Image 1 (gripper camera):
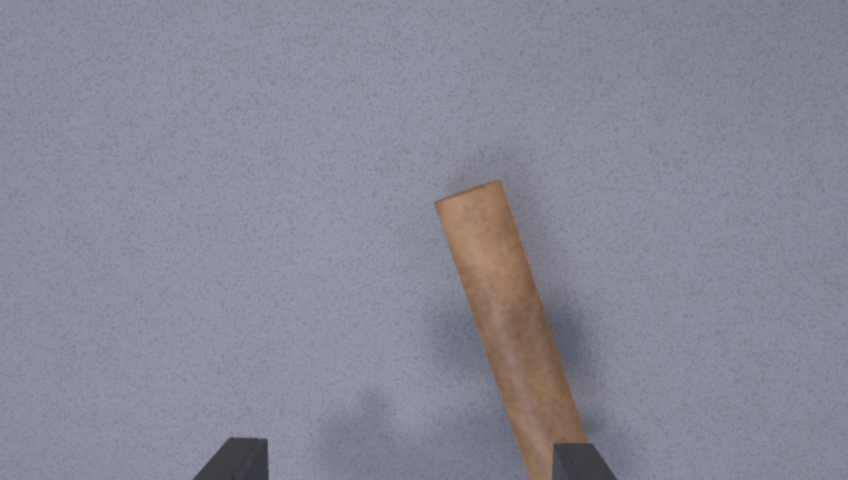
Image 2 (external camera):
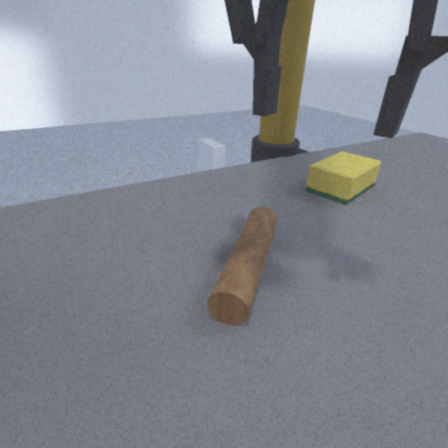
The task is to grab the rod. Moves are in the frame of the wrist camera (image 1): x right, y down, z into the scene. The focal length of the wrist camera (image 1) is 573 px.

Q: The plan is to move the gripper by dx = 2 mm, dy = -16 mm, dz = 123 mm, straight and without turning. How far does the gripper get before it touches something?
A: About 105 mm

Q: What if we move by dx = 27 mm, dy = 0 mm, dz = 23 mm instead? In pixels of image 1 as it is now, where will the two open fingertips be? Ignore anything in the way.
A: (388, 436) and (629, 440)

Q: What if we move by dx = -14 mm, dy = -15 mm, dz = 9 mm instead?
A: (223, 395) and (488, 399)

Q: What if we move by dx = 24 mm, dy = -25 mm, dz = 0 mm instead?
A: (372, 364) and (654, 369)
